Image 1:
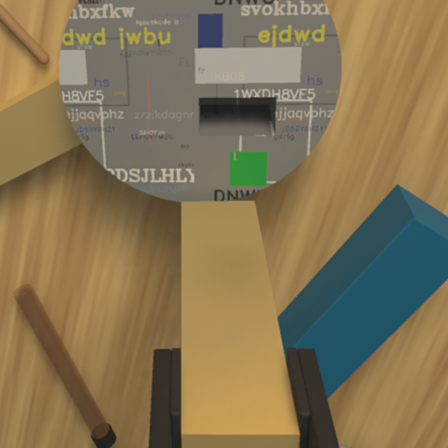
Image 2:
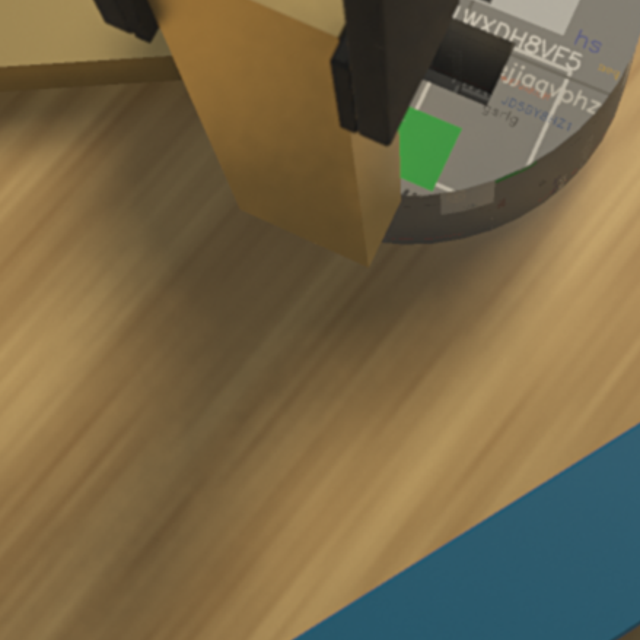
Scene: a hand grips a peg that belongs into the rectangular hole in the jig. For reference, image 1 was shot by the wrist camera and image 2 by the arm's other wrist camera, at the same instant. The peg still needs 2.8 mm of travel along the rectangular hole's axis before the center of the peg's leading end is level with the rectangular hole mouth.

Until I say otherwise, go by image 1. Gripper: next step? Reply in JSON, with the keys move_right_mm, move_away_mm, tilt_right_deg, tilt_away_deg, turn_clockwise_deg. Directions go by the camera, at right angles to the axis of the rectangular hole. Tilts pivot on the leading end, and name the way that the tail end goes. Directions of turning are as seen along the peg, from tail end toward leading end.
{"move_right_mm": 7.7, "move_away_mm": -34.7, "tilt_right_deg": -2, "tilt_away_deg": -1, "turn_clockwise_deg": 0}

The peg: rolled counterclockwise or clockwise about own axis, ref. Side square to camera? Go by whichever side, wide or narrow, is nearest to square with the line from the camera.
clockwise
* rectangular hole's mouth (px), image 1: [237, 116]
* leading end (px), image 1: [217, 218]
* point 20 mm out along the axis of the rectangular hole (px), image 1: [239, 141]
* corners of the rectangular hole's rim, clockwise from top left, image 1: [198, 97], [276, 97], [275, 135], [199, 136]
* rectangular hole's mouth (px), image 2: [438, 48]
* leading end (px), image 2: [320, 204]
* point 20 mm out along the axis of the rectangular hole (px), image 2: [436, 1]
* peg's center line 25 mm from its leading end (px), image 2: [310, 160]
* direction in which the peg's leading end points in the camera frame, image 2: [0.02, 0.33, 0.94]
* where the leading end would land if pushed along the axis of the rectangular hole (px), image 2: [322, 209]
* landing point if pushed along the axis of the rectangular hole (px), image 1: [217, 214]
